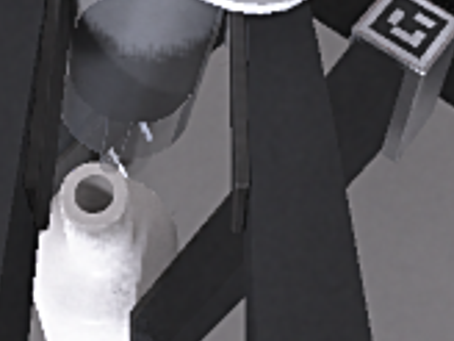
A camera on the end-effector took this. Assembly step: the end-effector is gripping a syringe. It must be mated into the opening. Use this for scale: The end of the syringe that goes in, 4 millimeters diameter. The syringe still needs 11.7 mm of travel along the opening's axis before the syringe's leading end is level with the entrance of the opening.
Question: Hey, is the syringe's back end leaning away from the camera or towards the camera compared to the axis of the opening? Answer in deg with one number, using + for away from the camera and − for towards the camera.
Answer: 1.4
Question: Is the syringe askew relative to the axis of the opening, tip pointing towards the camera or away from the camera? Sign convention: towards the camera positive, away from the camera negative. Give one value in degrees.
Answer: 1.4
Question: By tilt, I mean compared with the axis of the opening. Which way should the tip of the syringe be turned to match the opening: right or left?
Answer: Right
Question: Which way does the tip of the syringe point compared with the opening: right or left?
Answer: Left
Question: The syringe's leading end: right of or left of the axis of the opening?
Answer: Right
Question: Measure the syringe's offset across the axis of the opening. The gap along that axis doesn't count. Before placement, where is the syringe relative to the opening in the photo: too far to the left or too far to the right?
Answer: It's too far to the right.
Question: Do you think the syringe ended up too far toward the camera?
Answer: Yes
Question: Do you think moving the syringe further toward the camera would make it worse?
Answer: Yes
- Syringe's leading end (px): (109, 164)
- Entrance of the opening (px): (94, 193)
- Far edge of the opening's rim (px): (91, 175)
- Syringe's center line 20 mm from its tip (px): (125, 98)
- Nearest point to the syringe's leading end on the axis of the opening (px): (89, 162)
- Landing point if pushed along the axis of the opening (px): (112, 195)
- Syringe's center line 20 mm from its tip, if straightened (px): (101, 103)
